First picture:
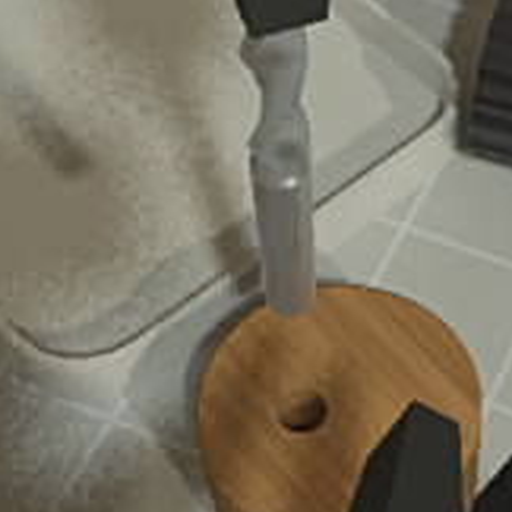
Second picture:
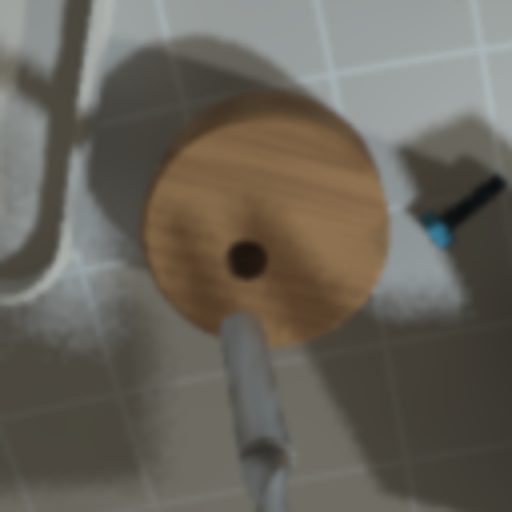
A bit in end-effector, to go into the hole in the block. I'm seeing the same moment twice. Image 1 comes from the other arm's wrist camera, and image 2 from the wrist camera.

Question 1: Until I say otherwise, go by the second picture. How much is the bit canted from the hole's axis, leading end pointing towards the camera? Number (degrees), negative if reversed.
+4

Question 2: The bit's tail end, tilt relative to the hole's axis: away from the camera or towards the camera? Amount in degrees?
Away, 4 deg

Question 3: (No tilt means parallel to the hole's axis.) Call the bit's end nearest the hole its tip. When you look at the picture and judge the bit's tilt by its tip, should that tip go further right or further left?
The tip should go further right.

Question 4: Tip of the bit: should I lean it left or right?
Right.

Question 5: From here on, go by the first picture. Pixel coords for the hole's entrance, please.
(302, 410)

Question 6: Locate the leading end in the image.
(290, 295)

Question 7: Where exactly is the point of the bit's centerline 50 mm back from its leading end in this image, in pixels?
(278, 138)

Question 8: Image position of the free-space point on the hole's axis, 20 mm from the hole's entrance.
(294, 356)

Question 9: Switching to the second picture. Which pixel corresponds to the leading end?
(242, 329)

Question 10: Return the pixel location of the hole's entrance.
(246, 260)

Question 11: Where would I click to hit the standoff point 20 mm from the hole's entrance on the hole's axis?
(241, 290)

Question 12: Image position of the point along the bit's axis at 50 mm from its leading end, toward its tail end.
(270, 482)

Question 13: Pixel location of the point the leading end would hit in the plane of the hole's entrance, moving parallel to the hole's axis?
(252, 261)

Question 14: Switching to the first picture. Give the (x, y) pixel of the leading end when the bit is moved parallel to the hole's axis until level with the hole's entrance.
(306, 415)
